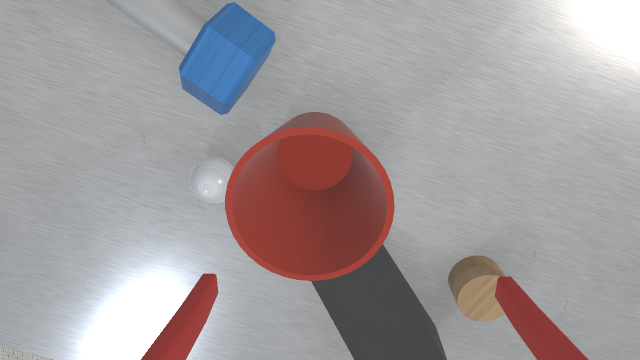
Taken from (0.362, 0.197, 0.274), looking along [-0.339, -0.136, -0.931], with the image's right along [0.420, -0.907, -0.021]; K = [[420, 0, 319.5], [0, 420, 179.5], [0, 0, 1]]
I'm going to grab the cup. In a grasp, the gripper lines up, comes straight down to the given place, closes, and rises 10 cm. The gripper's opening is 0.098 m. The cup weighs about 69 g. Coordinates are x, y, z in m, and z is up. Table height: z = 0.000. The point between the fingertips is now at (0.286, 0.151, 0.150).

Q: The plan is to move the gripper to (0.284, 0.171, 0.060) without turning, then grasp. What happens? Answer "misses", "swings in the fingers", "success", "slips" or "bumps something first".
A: success

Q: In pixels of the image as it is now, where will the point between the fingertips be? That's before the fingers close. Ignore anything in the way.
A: (312, 177)

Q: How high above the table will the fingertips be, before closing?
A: 0.060 m
